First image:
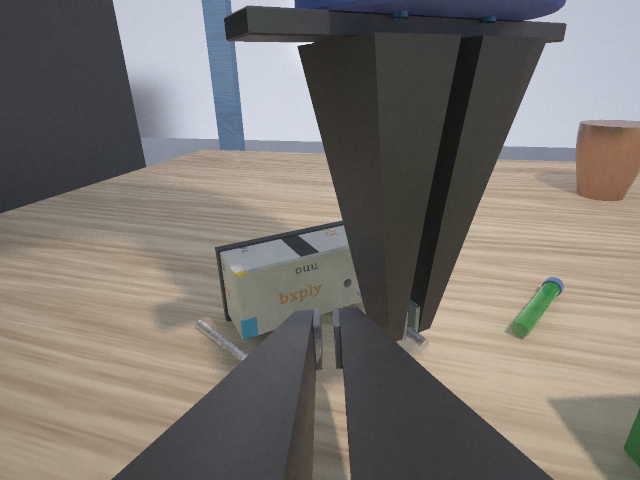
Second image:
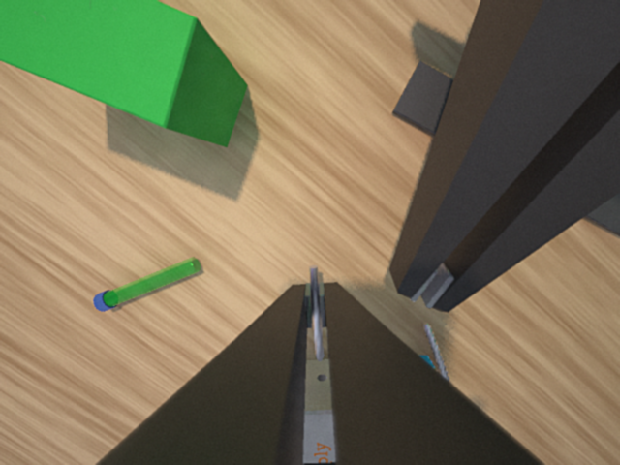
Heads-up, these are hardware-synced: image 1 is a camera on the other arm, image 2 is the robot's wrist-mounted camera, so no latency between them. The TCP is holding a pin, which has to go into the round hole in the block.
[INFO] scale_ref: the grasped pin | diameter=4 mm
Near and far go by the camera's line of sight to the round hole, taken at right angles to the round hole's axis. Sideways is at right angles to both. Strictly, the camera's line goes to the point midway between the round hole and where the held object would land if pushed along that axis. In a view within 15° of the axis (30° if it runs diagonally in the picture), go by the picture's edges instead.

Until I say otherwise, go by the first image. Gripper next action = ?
It's lined up and straight, so guide it straight in.
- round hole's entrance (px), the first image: (347, 283)
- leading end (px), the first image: (358, 291)
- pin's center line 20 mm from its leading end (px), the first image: (383, 310)
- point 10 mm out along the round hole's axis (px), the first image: (358, 291)
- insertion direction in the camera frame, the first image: [-0.47, -0.34, 0.82]
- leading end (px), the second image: (320, 360)
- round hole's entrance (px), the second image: (321, 377)
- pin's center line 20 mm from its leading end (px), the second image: (317, 322)
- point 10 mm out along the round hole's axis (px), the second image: (320, 359)
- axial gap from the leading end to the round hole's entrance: 10 mm
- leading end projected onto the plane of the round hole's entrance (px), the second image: (321, 378)
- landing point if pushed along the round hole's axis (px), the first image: (348, 282)
